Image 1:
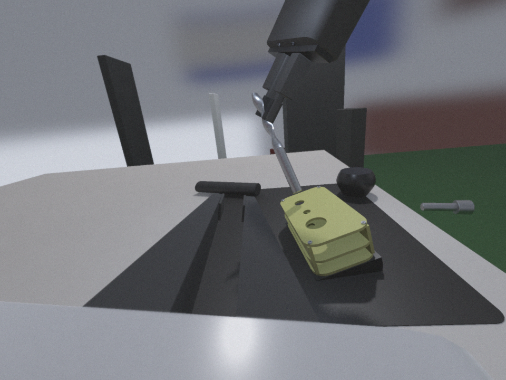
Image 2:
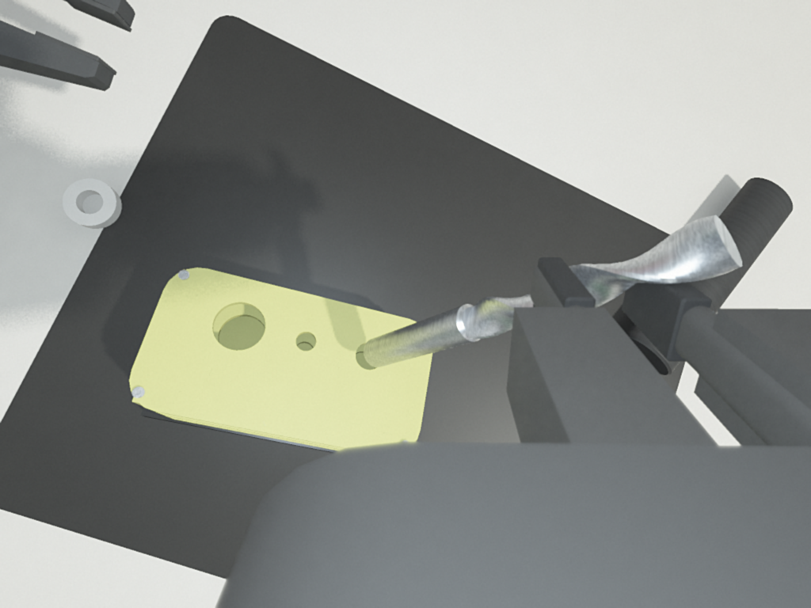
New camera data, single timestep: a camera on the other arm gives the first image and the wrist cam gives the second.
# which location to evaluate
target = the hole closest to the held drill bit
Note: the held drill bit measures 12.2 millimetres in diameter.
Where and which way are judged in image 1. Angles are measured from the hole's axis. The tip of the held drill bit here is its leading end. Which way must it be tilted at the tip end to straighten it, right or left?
left
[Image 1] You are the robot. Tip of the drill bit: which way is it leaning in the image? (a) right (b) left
a
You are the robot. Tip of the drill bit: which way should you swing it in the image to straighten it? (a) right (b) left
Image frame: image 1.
b
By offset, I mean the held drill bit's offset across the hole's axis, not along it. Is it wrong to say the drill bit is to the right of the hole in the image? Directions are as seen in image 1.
No
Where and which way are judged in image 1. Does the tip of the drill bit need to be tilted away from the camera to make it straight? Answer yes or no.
yes
